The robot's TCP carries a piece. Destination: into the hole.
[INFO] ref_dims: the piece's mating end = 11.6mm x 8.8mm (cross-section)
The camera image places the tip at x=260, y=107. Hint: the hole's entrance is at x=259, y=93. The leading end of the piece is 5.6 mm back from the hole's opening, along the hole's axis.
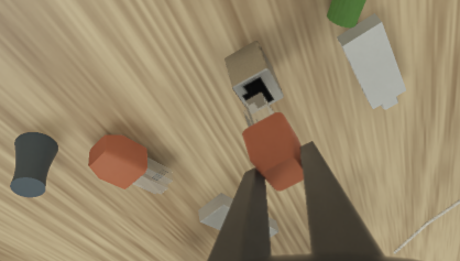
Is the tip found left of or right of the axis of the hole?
Left
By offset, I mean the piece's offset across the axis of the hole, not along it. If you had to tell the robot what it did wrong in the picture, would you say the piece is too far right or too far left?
I'd say it's too far left.
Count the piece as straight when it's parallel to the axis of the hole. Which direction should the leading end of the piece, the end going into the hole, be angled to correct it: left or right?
right
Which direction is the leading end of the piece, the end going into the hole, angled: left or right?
left
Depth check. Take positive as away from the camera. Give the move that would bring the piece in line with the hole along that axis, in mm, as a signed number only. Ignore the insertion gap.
-1.8
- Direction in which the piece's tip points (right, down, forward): [-0.25, -0.72, 0.65]
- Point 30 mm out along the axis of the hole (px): x=279, y=152
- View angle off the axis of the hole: 38.8 degrees
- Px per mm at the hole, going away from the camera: 2.3
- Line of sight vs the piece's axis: 39.4 degrees
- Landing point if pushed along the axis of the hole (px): x=256, y=98
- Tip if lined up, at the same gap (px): x=262, y=102
